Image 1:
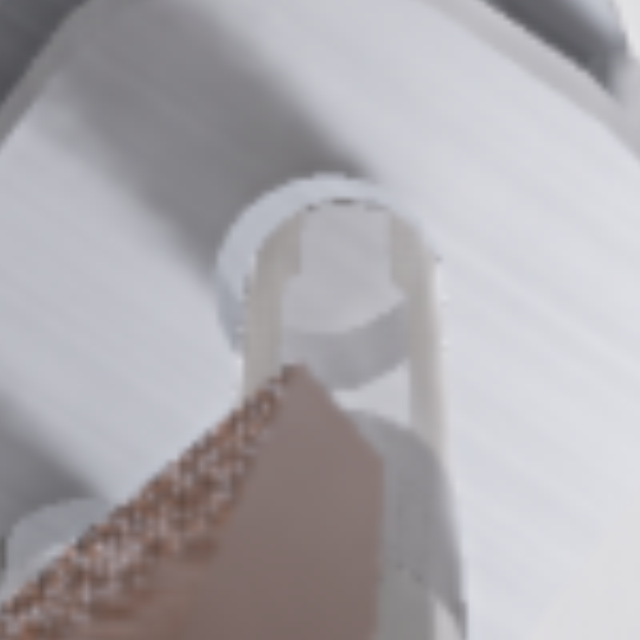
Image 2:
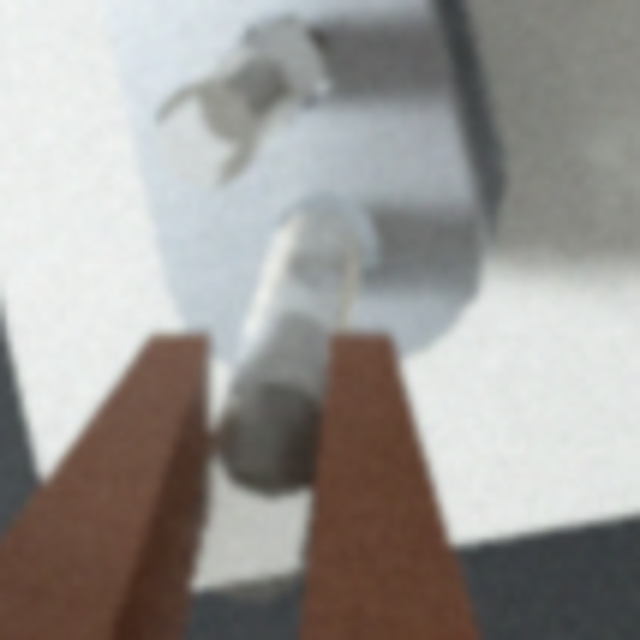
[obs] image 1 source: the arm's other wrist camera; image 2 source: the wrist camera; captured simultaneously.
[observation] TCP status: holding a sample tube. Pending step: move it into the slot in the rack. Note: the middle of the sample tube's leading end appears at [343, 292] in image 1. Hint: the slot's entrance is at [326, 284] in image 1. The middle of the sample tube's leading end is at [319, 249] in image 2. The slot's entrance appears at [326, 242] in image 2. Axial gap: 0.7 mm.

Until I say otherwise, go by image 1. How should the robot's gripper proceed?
Swing the sample tube's back end 6° further from the camera, pivoting on its tip. Shift the sample tube 1 mm to the left. Then push it straight in.
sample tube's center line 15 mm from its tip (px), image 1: [342, 382]
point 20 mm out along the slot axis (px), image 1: [337, 447]
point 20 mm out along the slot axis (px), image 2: [293, 294]
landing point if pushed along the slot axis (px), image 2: [320, 247]
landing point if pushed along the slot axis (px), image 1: [343, 287]
